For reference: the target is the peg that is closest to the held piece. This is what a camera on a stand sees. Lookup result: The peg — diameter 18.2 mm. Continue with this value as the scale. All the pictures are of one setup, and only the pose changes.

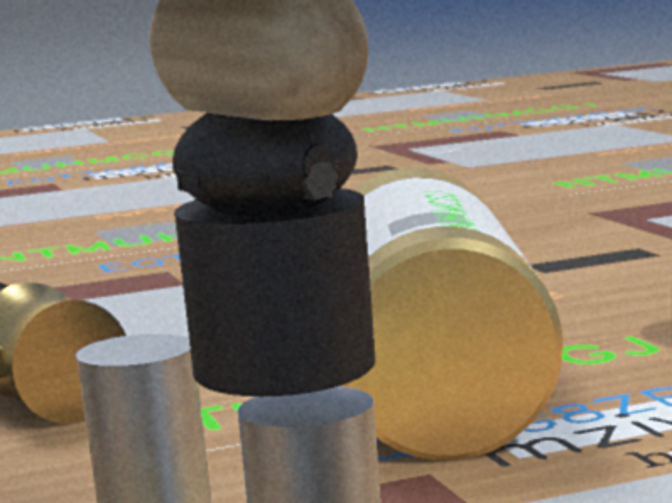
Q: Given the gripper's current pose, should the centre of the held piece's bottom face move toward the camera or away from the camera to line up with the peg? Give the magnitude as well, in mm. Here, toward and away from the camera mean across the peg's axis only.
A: away, 1 mm
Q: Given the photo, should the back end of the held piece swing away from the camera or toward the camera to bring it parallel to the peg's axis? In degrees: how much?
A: away, 1 degree
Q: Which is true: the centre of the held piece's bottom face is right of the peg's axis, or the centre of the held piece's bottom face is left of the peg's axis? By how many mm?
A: left, 2 mm
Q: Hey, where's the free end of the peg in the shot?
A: [305, 405]

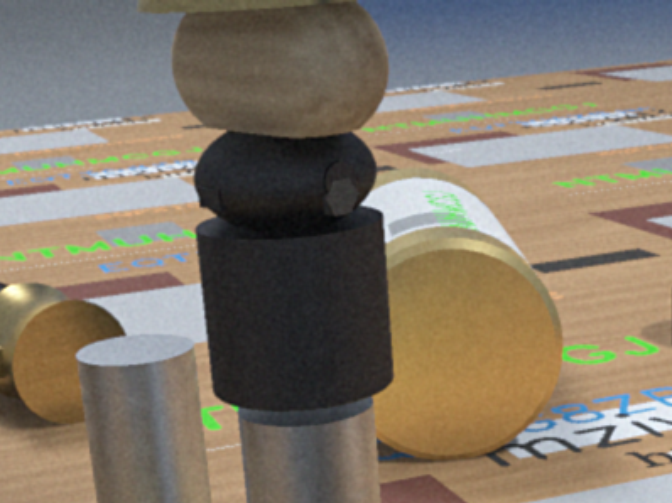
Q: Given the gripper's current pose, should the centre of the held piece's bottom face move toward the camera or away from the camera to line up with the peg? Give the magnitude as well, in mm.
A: 0 mm
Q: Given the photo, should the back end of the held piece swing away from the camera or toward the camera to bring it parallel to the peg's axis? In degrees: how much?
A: 0 degrees
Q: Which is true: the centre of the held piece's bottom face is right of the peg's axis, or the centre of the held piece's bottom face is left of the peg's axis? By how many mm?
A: 0 mm
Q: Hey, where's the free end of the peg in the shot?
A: [305, 405]

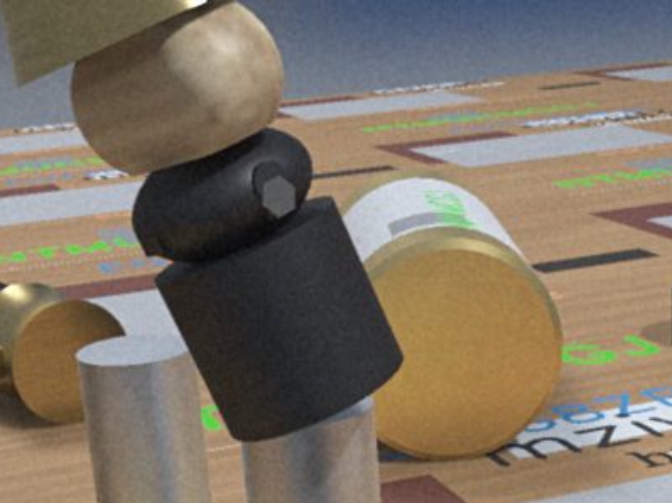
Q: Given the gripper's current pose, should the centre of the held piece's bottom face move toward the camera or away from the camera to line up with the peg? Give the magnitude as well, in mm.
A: away, 10 mm
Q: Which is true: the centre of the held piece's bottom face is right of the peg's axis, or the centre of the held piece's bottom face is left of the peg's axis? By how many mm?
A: right, 2 mm
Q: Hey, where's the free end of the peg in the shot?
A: [305, 405]

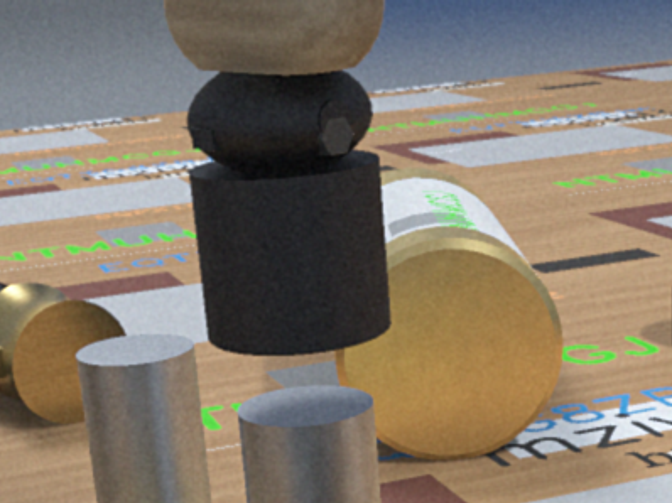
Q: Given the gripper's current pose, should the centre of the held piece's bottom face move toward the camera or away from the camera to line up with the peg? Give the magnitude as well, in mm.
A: 0 mm
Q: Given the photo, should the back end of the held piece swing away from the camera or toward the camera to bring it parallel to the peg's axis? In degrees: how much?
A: 0 degrees
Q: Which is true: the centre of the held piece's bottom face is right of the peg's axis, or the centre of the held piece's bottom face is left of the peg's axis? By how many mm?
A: 0 mm
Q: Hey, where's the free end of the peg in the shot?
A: [305, 405]
